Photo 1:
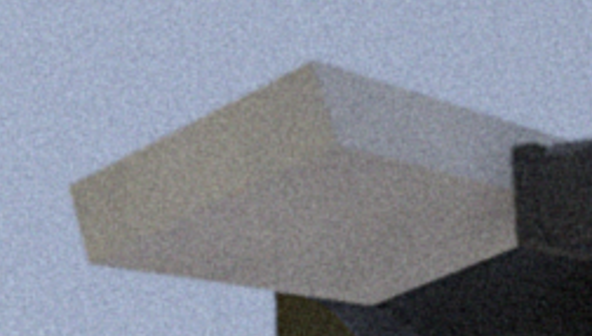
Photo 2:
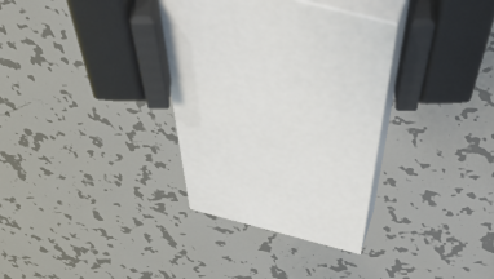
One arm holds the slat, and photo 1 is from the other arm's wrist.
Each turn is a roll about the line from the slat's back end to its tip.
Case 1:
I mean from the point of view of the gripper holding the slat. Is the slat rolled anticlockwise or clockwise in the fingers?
clockwise
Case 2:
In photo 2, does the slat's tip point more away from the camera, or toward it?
away
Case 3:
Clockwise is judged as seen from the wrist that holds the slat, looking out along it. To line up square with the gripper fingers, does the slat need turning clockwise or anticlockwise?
anticlockwise
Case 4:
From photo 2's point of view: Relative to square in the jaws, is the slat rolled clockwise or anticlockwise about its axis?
clockwise
